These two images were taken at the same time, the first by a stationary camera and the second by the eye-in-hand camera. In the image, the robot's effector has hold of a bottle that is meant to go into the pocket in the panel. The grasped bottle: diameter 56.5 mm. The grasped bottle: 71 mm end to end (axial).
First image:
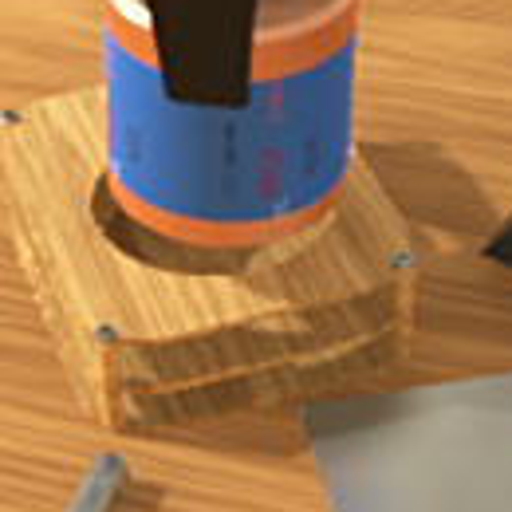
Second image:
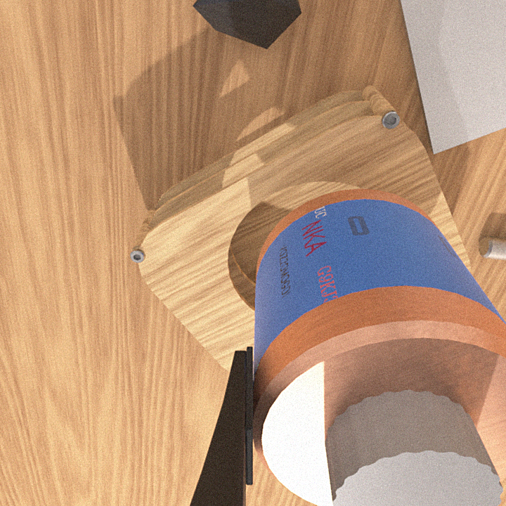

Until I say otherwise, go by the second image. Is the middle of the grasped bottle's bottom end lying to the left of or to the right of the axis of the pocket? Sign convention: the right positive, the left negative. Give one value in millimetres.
9
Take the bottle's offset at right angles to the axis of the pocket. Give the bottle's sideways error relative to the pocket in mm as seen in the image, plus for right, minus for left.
+9 mm
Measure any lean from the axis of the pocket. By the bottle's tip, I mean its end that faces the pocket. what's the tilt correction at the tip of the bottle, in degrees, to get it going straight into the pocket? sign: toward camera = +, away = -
+3°
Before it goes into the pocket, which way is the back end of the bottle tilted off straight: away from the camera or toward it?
The back end is tilted 3° toward the camera.
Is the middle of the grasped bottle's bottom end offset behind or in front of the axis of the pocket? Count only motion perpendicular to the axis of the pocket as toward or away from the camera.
In front
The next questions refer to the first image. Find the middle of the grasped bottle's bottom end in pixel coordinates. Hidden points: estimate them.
(226, 177)
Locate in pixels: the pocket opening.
(213, 196)
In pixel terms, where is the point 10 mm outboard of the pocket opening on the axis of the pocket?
(211, 163)
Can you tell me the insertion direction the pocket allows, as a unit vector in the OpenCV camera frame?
[0.10, 0.81, 0.57]
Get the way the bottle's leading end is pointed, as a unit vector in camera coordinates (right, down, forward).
[0.04, 0.82, 0.57]
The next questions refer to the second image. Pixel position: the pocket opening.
(316, 263)
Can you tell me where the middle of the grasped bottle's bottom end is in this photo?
(348, 272)
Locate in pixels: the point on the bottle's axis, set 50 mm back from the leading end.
(387, 403)
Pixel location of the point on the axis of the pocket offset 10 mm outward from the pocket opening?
(320, 281)
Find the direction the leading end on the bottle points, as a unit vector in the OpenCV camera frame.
[0.02, -0.52, 0.86]
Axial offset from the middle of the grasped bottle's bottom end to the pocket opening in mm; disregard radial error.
13 mm
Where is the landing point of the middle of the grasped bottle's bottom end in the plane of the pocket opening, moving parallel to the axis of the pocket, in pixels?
(341, 249)
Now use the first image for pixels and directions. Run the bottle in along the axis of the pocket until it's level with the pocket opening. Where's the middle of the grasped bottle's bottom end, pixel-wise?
(228, 219)
